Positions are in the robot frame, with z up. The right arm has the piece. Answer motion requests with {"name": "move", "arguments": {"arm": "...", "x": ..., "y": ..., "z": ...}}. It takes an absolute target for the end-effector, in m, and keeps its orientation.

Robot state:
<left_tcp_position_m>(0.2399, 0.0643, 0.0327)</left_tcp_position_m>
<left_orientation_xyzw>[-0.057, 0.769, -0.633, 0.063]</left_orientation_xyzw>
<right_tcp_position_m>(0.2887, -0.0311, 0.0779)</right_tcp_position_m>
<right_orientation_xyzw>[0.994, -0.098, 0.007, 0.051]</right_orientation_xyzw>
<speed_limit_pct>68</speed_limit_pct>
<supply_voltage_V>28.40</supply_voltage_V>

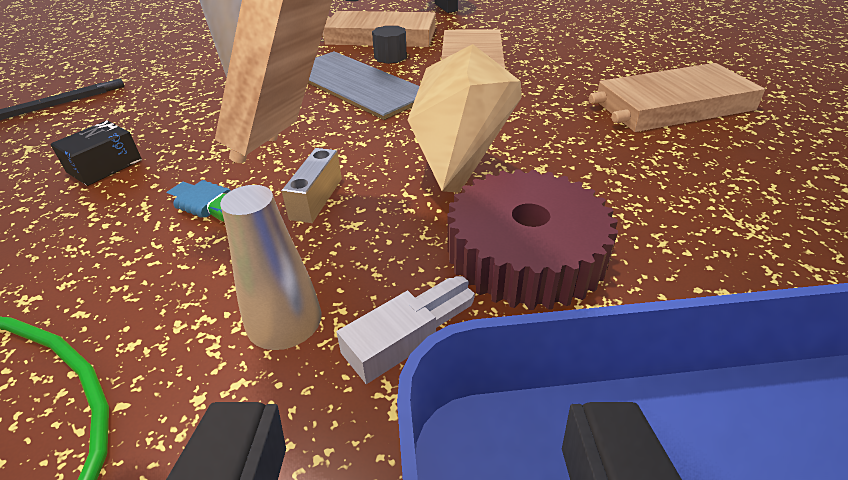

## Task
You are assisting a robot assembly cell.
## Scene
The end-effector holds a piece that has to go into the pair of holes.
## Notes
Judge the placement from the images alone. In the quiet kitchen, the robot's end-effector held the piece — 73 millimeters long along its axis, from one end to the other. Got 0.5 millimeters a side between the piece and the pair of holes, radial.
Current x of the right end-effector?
0.2887 m

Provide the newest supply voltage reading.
28.40 V

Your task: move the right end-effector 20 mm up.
{"name": "move", "arguments": {"arm": "right", "x": 0.2887, "y": -0.0311, "z": 0.0979}}

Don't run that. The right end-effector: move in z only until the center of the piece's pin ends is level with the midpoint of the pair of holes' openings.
{"name": "move", "arguments": {"arm": "right", "x": 0.2887, "y": -0.0311, "z": 0.0642}}
